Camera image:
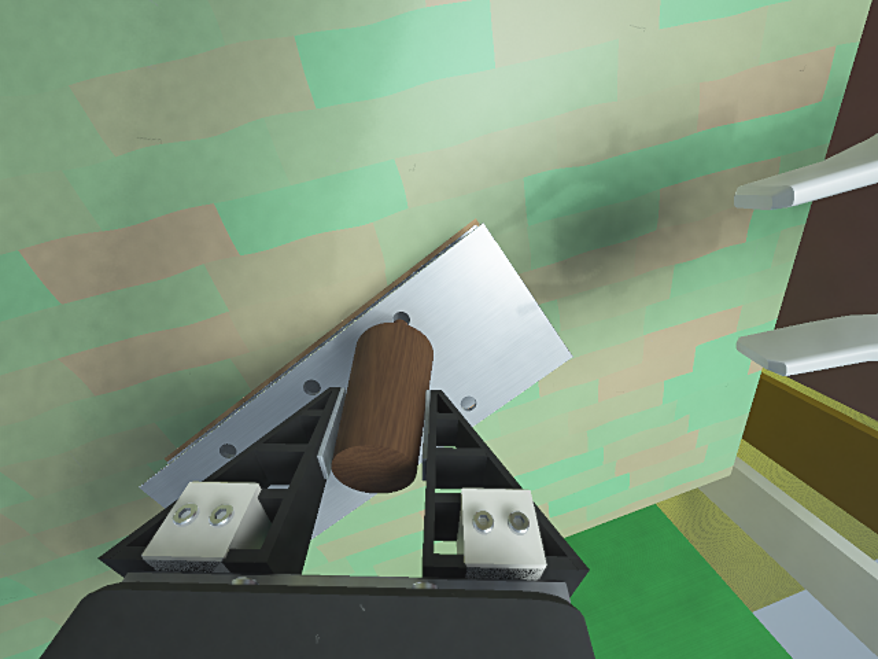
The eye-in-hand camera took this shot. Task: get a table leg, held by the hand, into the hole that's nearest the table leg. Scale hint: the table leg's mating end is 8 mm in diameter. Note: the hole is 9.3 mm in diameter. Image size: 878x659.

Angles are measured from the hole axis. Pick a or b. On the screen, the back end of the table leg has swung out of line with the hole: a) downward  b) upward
a

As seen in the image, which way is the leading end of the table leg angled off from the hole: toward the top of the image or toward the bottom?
top

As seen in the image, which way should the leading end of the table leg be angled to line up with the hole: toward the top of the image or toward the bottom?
bottom

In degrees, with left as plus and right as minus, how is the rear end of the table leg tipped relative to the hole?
+4°

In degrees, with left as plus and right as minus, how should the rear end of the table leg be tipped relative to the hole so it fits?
-4°
